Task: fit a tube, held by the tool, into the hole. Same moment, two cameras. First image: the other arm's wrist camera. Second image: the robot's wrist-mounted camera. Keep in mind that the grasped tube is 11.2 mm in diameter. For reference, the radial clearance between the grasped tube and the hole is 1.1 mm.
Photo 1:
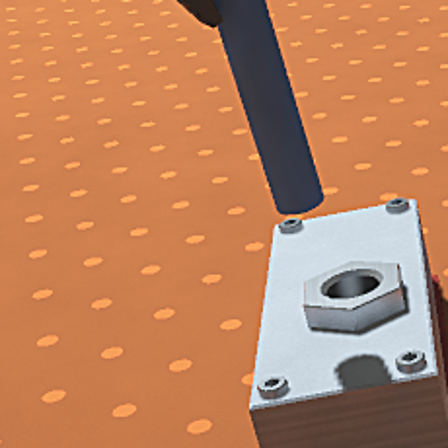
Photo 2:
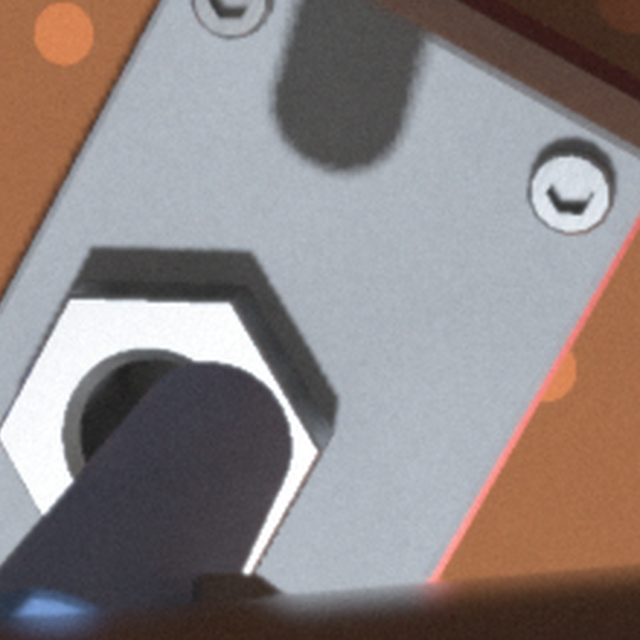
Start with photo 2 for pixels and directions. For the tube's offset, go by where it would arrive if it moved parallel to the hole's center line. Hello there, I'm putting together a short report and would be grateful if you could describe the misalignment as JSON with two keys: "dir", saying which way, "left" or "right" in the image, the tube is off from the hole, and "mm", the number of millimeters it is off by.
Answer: {"dir": "right", "mm": 11.2}
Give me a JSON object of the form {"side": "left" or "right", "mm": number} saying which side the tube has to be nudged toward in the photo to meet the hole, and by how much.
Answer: {"side": "left", "mm": 11.2}
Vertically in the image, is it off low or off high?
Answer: High
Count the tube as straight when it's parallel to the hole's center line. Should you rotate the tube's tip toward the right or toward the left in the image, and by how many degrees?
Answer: Toward the right, 5°
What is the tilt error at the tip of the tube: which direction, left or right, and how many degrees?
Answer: Left, 5°
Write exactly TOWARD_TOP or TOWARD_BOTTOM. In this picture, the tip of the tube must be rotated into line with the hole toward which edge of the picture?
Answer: TOWARD_TOP
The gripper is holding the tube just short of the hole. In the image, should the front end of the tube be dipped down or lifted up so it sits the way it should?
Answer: up
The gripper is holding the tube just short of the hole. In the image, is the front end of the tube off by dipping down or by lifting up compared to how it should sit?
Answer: down
